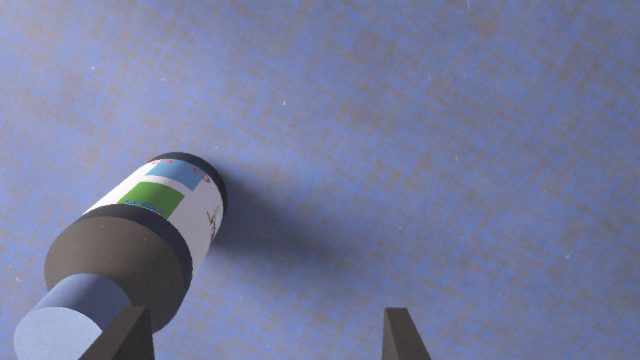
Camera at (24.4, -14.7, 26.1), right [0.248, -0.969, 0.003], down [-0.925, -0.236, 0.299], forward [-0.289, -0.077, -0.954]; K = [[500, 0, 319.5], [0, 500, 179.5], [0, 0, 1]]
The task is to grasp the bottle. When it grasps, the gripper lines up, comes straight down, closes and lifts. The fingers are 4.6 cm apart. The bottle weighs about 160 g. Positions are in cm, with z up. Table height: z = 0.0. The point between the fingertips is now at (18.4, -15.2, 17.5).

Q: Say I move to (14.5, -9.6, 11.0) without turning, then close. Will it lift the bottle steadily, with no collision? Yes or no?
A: Yes
